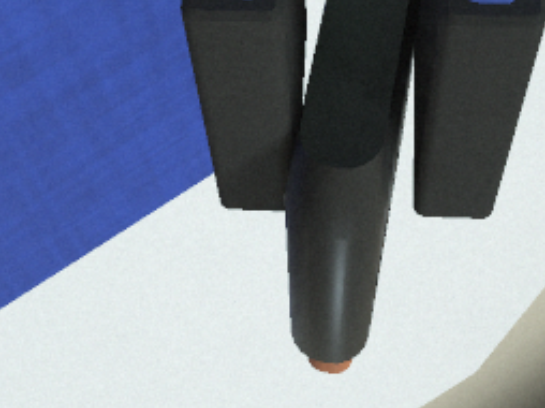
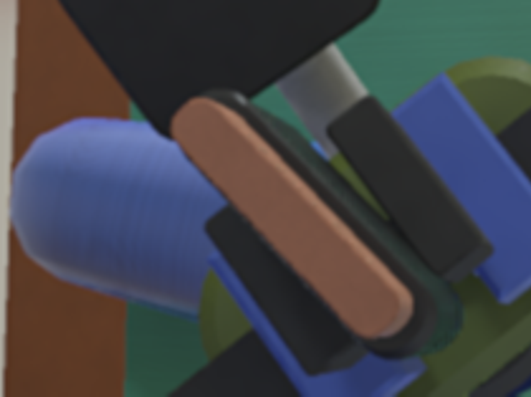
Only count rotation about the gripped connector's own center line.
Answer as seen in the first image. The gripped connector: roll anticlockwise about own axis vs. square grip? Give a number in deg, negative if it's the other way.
-7.6
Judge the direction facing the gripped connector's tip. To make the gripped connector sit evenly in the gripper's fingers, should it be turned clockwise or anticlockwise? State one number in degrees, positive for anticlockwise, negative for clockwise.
-7.6
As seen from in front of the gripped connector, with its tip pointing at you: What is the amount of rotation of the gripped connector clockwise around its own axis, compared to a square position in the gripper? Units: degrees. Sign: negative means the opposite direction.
-7.6
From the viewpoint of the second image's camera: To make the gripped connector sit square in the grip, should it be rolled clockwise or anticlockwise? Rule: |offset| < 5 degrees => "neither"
clockwise
